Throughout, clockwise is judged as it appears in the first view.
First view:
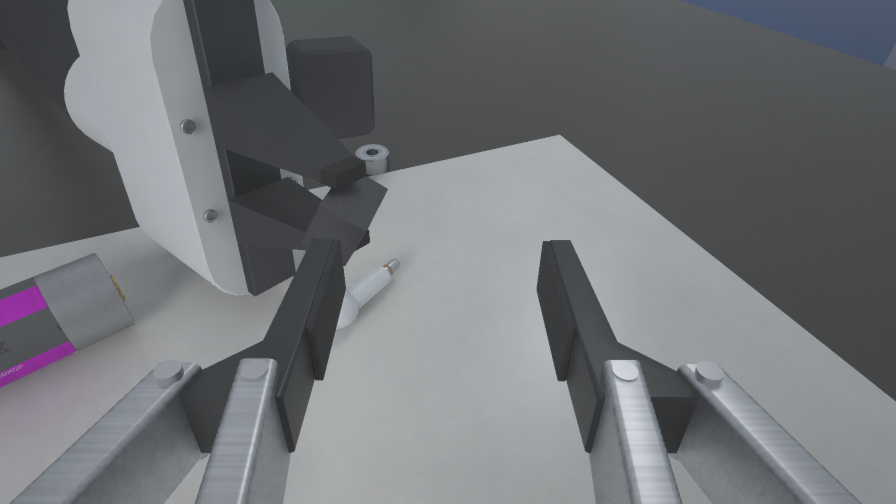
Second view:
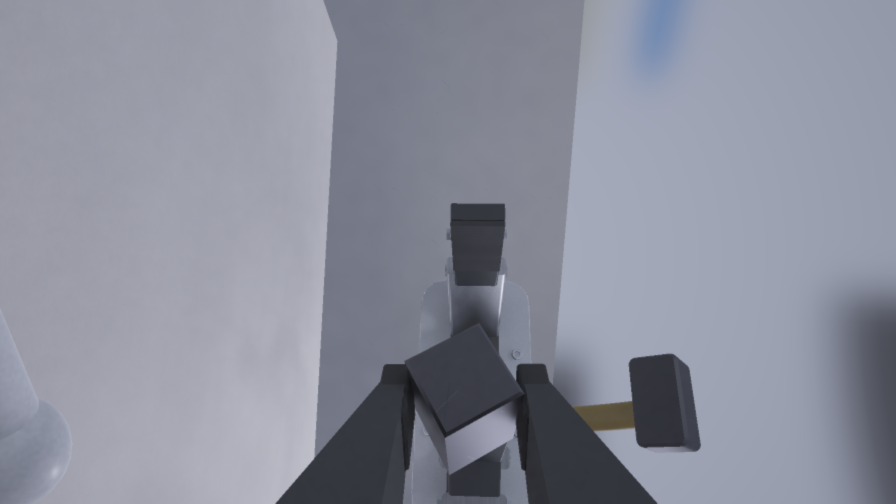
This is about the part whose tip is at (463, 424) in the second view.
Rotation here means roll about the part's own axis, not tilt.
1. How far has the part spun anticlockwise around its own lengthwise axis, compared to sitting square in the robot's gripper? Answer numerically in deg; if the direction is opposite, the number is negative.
-29
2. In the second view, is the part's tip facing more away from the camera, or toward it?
Away
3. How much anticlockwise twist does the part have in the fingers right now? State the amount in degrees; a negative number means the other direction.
-29
